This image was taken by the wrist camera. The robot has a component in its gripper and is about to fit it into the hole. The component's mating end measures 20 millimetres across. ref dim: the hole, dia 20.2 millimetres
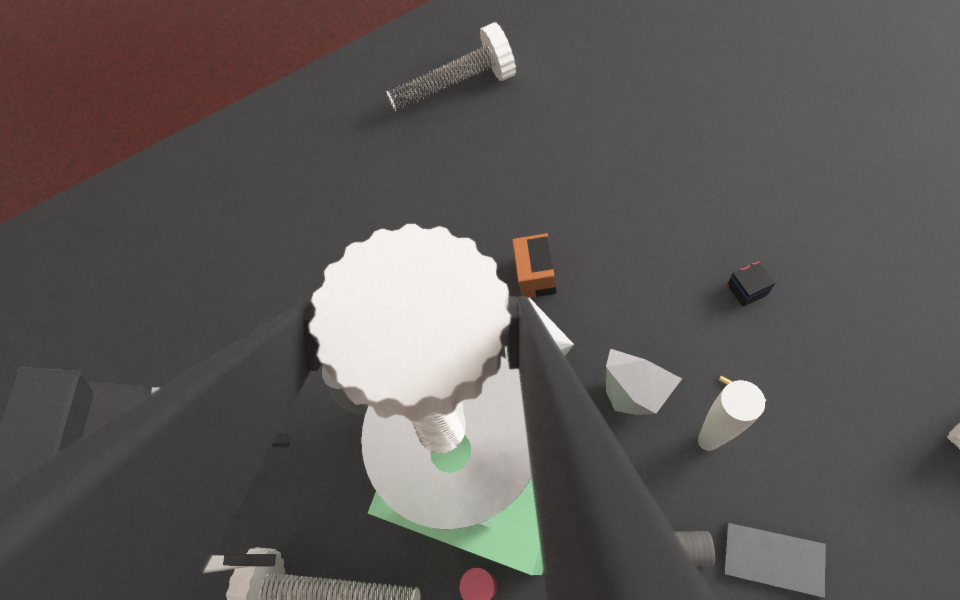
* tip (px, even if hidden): (441, 429)
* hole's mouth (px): (450, 450)
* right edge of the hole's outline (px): (471, 450)
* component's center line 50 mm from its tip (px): (431, 391)
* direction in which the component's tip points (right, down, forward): [0.01, 0.45, 0.89]
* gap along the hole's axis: 46 mm
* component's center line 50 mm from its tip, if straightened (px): (407, 397)
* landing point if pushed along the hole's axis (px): (463, 450)
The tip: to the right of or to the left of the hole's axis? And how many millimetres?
right, 6 mm
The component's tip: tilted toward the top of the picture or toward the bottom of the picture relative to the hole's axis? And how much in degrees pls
down, 2°
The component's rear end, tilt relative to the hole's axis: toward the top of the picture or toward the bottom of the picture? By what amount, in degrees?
up, 2°
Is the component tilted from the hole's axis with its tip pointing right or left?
left
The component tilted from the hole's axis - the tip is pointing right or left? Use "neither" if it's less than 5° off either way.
left
